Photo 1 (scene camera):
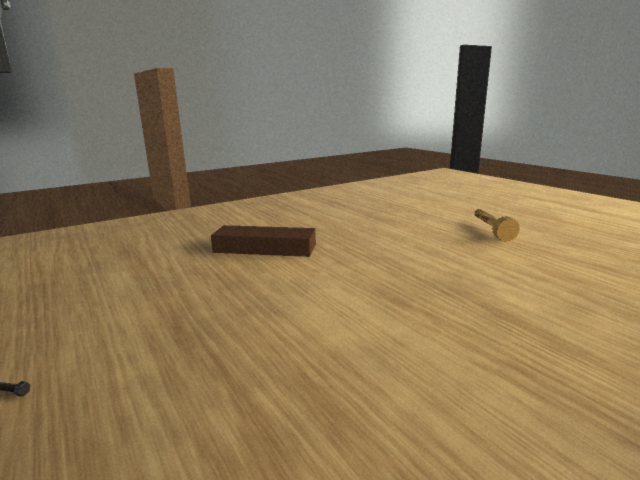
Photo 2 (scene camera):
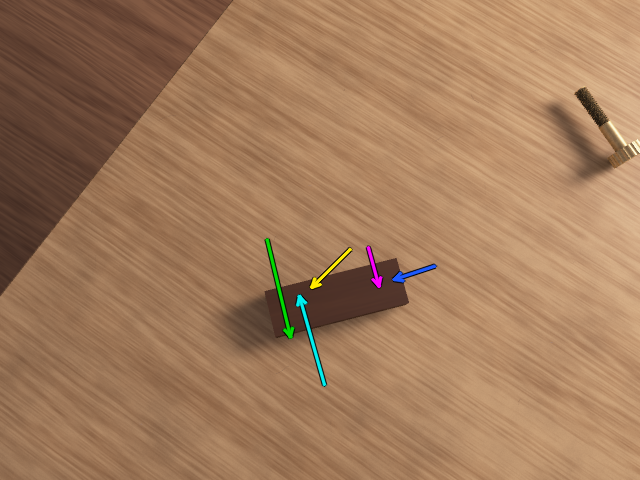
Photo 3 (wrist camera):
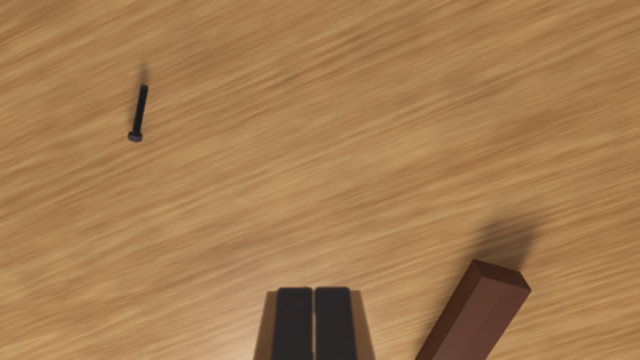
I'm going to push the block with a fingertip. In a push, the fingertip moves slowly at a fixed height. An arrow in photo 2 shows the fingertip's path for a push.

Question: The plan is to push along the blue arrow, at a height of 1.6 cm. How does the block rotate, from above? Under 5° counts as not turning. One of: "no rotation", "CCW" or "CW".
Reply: no rotation

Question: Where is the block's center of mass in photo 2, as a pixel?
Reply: (336, 298)
